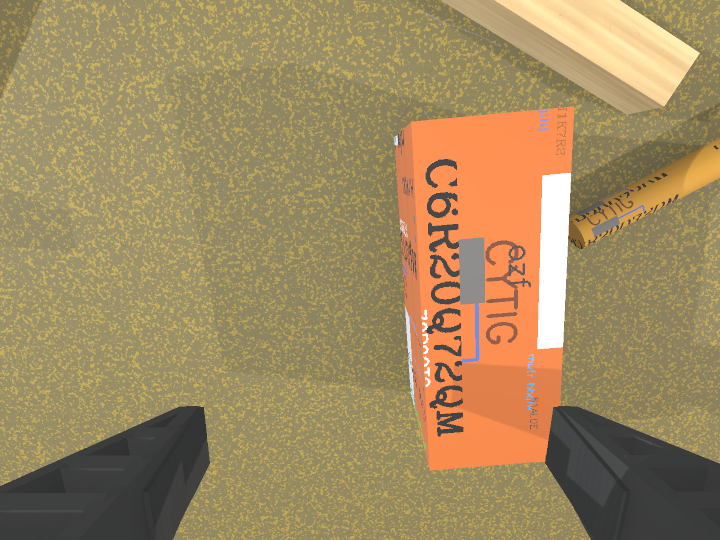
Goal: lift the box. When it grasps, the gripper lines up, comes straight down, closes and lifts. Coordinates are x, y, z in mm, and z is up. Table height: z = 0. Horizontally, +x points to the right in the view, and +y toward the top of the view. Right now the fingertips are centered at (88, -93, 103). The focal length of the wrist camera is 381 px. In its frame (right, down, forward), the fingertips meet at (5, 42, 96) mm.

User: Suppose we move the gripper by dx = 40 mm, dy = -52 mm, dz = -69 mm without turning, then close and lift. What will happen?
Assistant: It's held firmly, and lifts cleanly.
